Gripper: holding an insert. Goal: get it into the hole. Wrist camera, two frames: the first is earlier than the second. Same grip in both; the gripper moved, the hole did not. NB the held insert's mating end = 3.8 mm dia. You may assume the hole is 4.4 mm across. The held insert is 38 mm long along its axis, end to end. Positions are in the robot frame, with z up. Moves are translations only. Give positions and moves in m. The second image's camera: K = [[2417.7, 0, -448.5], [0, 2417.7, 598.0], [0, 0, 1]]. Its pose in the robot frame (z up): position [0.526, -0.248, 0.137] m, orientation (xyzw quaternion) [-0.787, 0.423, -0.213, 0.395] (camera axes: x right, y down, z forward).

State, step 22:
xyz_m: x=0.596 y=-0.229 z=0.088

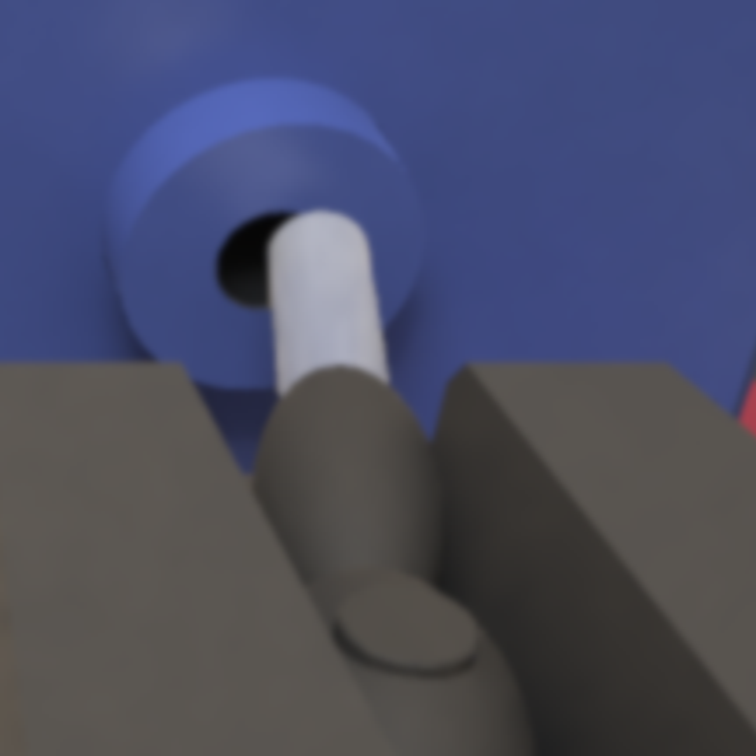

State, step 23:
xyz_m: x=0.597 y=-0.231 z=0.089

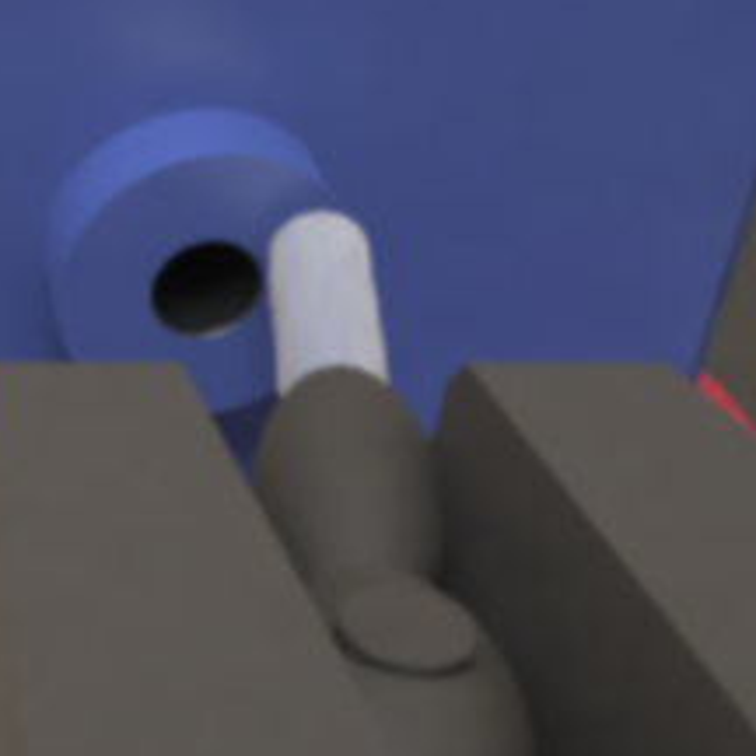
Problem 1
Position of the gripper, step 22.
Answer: x=0.596 y=-0.229 z=0.088
